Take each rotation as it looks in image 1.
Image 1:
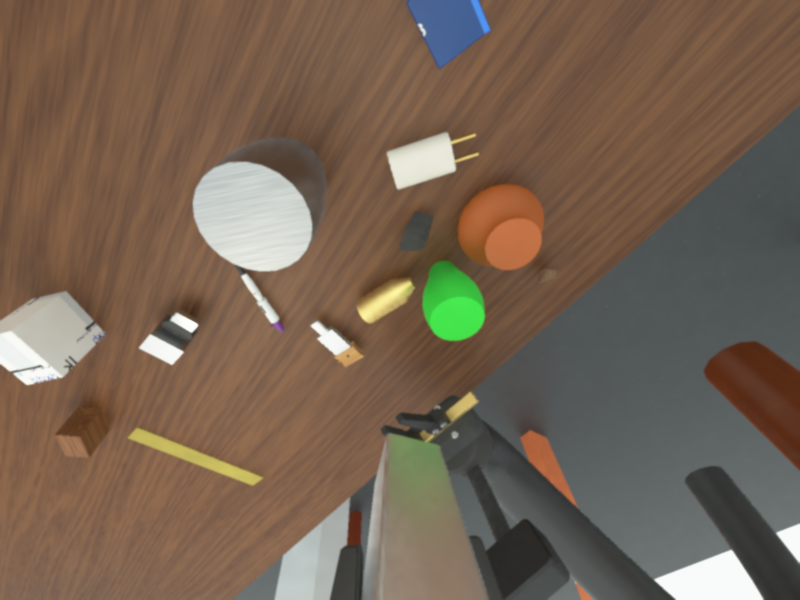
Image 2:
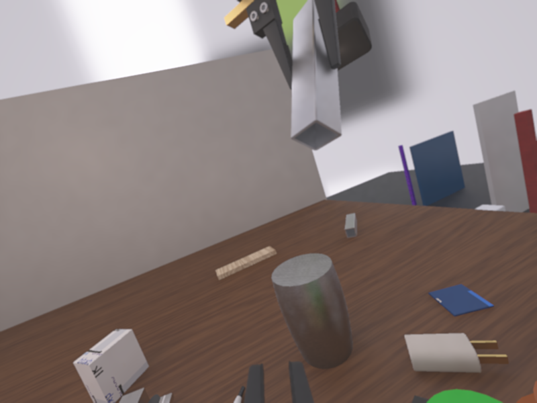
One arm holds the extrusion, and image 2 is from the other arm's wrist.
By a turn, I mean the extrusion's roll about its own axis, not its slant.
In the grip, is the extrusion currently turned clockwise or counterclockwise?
Clockwise

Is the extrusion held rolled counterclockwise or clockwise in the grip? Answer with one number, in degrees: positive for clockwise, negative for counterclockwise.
18
